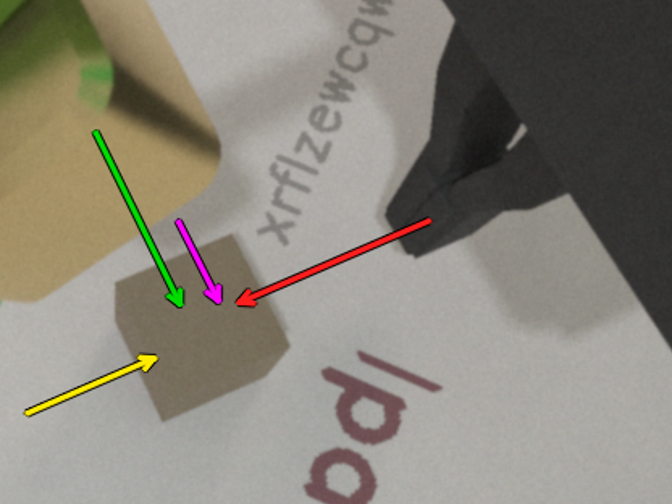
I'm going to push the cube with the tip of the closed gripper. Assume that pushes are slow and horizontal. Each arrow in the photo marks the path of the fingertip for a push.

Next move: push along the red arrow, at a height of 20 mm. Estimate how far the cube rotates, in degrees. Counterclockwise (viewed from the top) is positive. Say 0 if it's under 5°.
0
